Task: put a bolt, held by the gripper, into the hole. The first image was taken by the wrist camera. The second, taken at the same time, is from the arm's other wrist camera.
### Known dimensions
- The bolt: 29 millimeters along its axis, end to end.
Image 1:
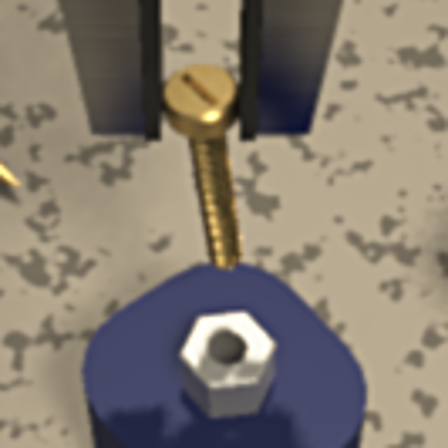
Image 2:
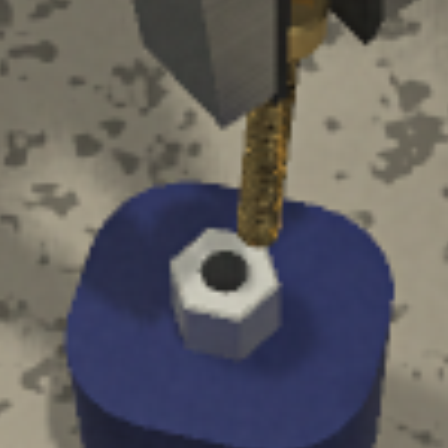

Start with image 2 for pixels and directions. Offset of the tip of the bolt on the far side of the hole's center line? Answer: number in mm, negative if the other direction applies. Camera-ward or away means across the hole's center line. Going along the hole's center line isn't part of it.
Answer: -3.8
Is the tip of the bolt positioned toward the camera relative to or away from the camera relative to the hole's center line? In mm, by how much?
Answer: 3.8 mm toward
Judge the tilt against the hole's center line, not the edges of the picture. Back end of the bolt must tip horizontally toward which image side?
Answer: Left
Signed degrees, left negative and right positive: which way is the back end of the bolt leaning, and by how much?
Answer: +4°
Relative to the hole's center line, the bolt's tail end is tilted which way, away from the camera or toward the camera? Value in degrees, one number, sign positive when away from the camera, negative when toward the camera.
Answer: 3
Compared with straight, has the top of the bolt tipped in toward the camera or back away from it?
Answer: It has tipped 3 degrees back away from the camera.
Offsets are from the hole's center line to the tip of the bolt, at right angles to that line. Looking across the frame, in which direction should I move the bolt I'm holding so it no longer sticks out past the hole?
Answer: To the left.
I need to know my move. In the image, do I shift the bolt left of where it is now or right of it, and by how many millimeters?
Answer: Left of it, 3.2 mm
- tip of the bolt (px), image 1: x=225, y=256
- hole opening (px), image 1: x=227, y=347
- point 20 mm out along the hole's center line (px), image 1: x=227, y=249
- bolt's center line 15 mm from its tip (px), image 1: x=213, y=174
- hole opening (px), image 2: x=224, y=271
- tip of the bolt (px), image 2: x=257, y=232
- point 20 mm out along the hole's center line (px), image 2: x=221, y=138
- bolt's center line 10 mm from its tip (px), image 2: x=265, y=158
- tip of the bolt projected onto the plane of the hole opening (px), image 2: x=257, y=304
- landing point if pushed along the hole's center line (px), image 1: x=226, y=312
